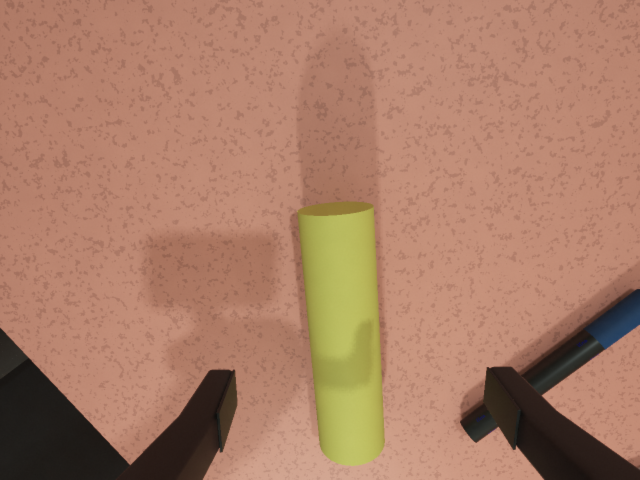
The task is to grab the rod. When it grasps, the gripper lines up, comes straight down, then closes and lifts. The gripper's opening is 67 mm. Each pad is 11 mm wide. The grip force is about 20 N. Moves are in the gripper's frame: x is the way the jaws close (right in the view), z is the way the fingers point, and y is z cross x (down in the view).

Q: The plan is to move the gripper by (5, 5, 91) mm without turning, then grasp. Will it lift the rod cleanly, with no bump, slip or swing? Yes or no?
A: No

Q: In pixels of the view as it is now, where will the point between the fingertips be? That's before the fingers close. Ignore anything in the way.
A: (351, 284)

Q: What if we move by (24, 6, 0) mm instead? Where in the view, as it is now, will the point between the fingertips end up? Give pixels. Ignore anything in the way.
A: (449, 404)

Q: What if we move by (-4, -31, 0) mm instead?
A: (347, 275)

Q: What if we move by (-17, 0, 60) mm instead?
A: (304, 299)

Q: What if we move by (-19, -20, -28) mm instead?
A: (274, 385)

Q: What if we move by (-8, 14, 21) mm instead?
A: (329, 383)
